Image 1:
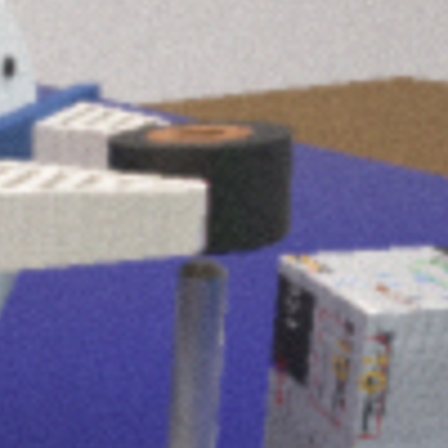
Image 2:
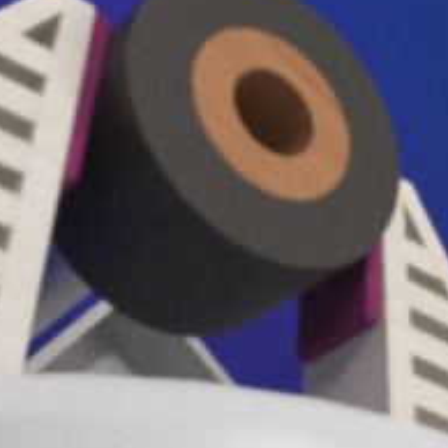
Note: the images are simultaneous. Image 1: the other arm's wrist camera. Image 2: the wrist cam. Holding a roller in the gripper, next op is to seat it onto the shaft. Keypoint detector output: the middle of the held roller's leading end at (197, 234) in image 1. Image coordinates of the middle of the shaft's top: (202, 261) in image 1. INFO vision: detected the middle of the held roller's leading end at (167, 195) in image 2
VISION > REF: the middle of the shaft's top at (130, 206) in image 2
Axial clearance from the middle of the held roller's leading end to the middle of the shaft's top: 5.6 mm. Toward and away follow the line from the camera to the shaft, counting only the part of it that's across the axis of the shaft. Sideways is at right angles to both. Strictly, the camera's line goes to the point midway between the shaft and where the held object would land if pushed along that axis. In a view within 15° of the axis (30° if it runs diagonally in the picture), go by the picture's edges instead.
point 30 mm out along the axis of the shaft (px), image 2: (300, 63)
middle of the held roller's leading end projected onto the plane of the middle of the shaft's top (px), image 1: (195, 263)
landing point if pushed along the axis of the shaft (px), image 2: (138, 218)
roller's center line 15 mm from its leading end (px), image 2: (248, 131)
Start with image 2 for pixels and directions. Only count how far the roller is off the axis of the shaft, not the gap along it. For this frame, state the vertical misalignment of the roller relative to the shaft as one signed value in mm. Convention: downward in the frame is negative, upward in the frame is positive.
-1.6 mm
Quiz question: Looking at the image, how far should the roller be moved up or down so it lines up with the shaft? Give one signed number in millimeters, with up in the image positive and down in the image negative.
+1.6 mm
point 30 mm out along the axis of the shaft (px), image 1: (213, 104)
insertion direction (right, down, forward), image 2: [-0.64, 0.48, 0.59]
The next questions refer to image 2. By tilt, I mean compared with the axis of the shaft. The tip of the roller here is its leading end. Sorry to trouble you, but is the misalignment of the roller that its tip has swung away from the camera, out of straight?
Yes
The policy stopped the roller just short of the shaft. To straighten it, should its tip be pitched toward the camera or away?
Its tip should be pitched toward the camera.
